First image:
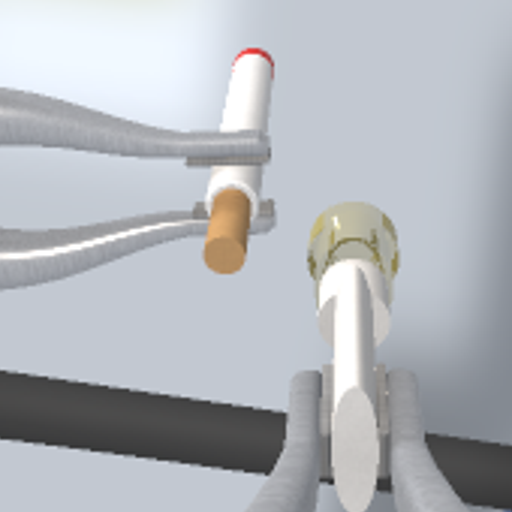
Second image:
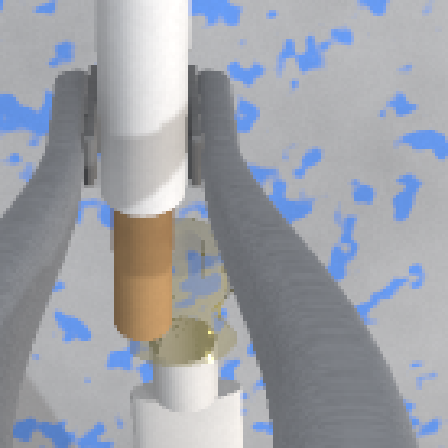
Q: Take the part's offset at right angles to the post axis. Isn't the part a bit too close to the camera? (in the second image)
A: No
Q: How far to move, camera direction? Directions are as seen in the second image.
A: 23.9 mm toward the camera.
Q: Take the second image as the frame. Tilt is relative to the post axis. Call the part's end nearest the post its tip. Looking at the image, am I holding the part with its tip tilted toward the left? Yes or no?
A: Yes
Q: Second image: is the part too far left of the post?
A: no
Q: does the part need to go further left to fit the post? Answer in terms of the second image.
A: yes
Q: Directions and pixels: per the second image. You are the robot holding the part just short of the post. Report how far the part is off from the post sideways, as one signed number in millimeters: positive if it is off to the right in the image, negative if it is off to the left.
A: +4.8 mm
